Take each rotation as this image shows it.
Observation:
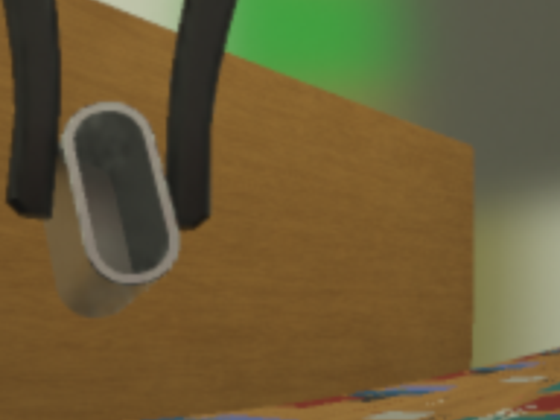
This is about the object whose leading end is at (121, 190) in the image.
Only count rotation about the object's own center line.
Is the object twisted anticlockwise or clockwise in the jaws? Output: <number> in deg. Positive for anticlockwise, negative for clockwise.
15
